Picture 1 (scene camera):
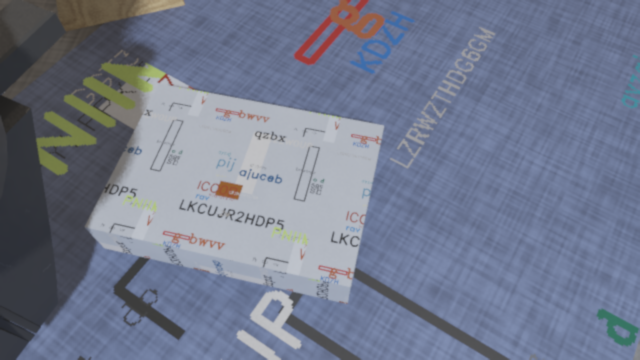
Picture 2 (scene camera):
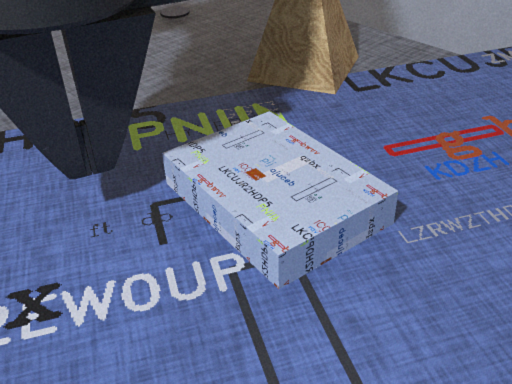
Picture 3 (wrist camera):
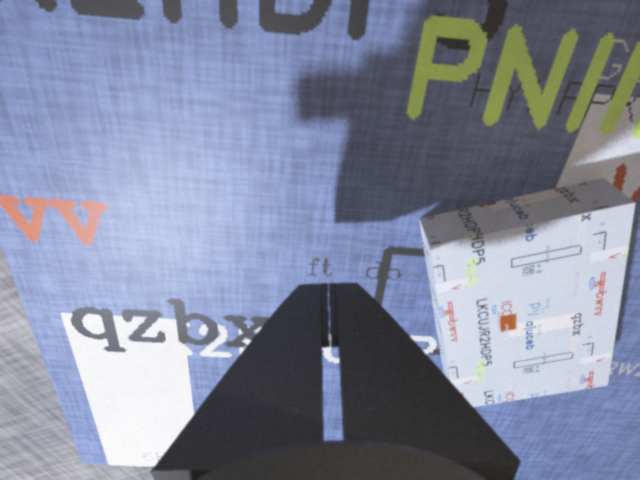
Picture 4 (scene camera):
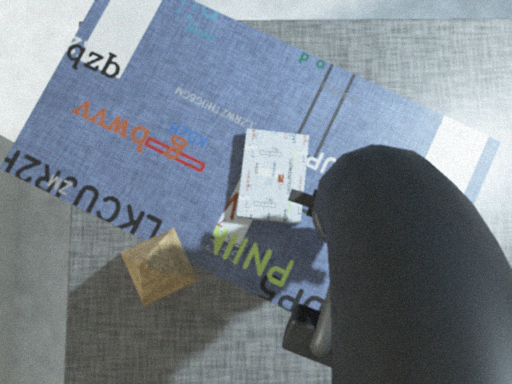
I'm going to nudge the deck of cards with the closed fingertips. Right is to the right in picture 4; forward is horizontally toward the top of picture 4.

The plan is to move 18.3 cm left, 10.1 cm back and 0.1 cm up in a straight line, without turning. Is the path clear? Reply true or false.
true
